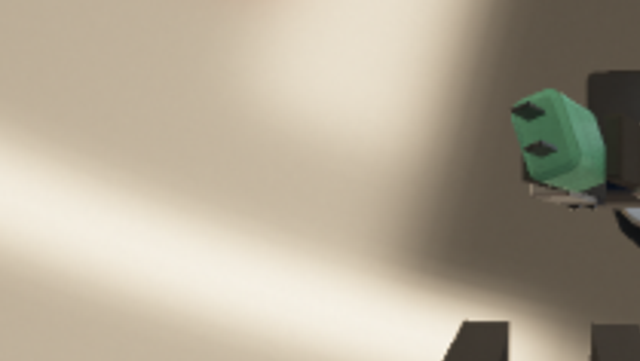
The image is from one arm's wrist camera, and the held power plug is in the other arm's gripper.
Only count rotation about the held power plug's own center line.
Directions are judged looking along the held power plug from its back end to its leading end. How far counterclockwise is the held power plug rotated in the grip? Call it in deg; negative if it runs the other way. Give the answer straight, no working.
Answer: -20
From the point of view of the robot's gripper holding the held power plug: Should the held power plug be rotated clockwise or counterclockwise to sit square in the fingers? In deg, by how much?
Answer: 20 degrees counterclockwise
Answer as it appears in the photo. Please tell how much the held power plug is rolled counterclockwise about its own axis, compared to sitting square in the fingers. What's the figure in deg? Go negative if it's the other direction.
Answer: 20
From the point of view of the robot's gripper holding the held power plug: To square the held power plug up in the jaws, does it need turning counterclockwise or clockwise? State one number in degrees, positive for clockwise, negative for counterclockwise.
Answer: -20
